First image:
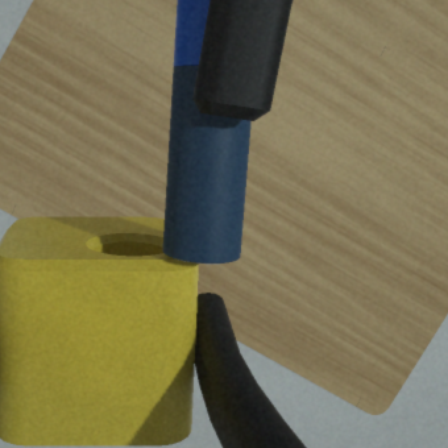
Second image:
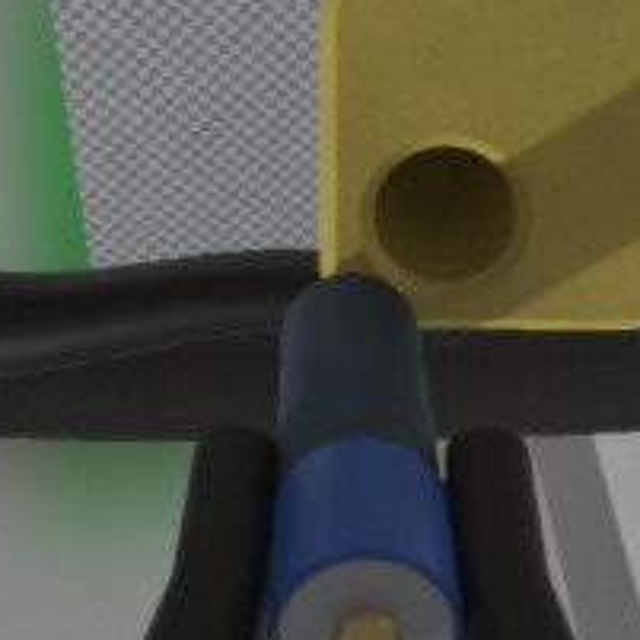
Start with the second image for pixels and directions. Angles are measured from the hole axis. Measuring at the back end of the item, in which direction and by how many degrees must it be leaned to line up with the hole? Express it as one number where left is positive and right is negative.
+1.9°

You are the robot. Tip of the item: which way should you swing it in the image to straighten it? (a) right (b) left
a

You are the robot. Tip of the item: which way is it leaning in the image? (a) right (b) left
b

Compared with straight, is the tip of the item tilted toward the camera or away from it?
The tip is tilted 2.0° toward the camera.

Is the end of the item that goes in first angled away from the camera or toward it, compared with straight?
toward

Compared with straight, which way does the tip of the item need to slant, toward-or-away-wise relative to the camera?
Away from the camera

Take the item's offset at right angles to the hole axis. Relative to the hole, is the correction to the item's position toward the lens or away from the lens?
Toward the lens

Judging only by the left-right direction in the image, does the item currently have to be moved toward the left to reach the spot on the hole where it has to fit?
No

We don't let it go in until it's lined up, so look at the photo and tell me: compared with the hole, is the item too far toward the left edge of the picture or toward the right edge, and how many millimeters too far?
Toward the left edge, 11 mm
